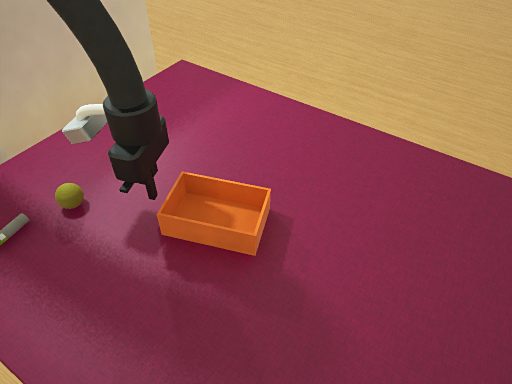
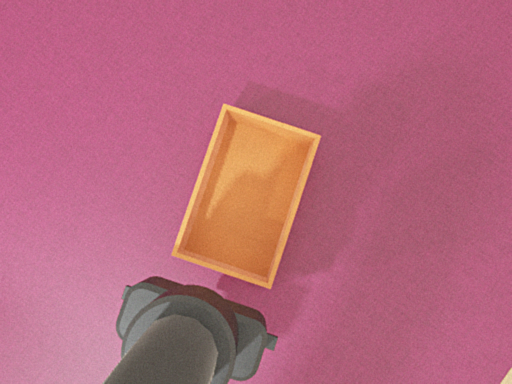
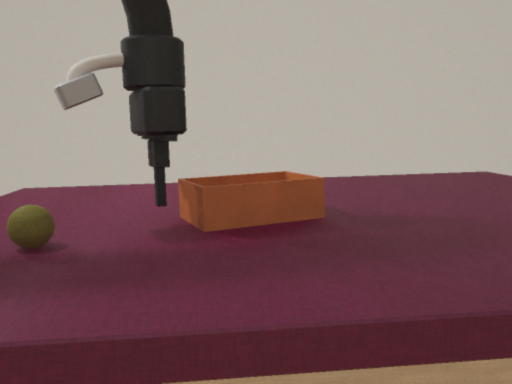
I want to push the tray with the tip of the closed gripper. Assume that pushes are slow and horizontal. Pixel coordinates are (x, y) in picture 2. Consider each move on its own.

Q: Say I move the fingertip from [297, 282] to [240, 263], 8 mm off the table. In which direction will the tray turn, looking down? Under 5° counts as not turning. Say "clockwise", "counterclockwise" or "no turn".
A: clockwise

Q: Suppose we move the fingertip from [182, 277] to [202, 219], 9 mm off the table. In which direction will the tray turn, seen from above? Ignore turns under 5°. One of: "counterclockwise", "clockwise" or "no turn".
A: clockwise

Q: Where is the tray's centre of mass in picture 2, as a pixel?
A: [247, 197]

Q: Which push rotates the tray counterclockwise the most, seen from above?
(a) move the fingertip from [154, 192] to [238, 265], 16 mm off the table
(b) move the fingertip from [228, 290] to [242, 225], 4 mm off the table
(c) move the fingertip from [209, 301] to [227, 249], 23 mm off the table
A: (a)

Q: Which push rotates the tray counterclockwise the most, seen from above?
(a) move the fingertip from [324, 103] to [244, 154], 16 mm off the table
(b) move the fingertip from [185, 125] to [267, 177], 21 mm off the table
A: (a)

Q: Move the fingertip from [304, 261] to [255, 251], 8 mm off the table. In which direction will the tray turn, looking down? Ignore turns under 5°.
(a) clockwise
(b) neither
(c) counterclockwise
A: a

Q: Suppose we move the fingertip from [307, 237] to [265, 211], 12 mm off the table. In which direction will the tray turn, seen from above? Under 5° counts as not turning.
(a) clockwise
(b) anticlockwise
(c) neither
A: c

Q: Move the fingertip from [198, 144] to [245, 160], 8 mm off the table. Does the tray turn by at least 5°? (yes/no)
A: yes

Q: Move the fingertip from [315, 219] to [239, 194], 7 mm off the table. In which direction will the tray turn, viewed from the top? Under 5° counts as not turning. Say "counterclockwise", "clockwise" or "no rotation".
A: no rotation

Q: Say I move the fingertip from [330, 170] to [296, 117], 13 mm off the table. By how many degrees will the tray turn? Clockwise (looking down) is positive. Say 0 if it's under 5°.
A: -20

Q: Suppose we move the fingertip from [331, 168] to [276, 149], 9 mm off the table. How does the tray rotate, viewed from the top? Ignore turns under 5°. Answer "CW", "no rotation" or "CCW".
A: CCW

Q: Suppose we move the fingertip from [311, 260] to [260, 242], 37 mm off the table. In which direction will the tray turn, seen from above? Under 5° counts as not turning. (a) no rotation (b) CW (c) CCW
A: b
